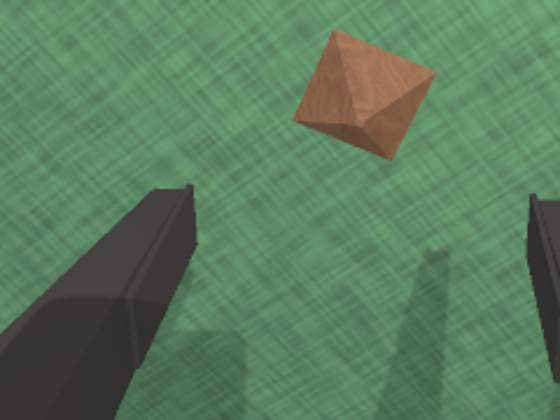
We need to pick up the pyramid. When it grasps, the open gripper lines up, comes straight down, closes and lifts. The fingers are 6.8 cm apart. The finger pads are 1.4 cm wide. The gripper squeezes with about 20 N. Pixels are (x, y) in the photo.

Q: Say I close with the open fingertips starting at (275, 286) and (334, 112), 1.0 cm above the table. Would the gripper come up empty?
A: Yes.
